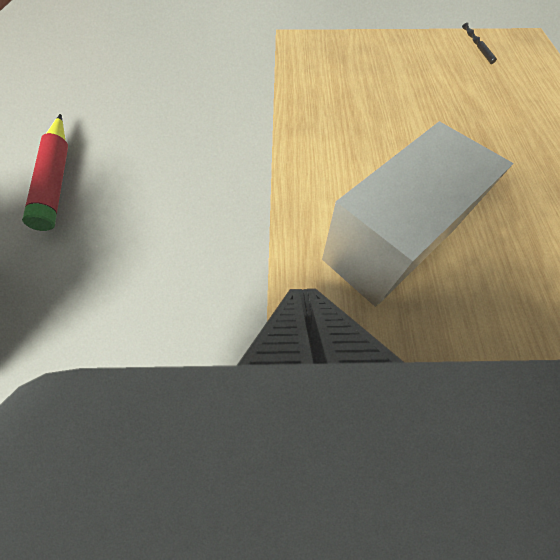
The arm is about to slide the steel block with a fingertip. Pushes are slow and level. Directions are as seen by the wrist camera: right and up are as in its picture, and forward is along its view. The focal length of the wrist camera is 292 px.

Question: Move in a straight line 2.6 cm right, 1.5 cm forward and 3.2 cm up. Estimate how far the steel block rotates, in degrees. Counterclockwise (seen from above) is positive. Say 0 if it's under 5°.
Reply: -11

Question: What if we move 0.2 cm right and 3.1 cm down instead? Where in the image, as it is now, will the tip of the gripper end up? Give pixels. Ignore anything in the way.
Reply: (306, 371)

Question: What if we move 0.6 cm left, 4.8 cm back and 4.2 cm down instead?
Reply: (294, 457)
